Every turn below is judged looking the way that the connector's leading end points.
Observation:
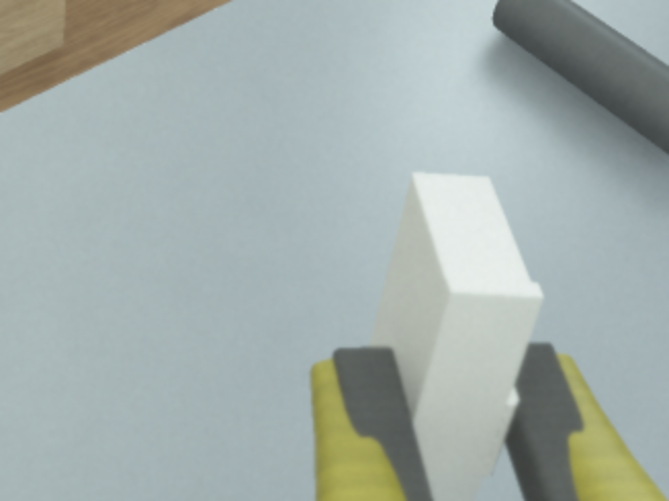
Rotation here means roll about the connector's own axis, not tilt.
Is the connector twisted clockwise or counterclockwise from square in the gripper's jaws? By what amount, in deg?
6° clockwise

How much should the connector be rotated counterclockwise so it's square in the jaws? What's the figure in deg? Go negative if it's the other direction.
6
